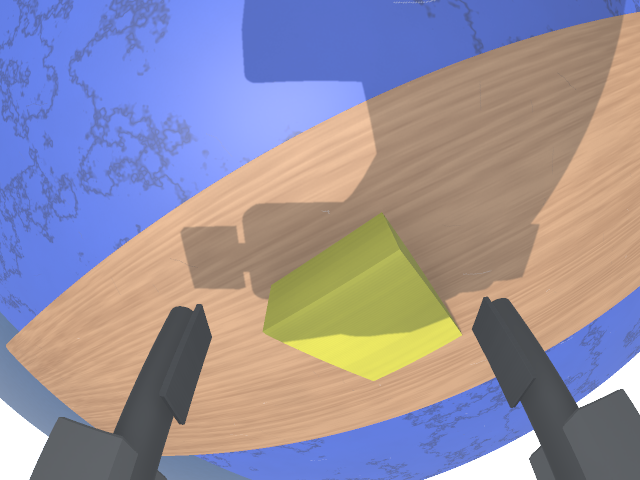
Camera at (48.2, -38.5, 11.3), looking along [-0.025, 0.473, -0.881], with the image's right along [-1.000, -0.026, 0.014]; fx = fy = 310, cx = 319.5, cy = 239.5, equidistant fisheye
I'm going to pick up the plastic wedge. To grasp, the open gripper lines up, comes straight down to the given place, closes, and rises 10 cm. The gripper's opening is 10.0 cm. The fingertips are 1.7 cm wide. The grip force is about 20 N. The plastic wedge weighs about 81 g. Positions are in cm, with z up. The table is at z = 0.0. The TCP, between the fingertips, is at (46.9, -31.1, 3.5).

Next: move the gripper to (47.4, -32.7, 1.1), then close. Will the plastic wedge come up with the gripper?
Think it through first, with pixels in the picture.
Open fingertips: (206, 248) and (454, 244)
Their height above the table: 1.1 cm
Way in: clear.
The fingers overlap it by 1.9 cm from their tips.
They meet a corner or a slope.
That's too steep for friction to hold.
Answer: No
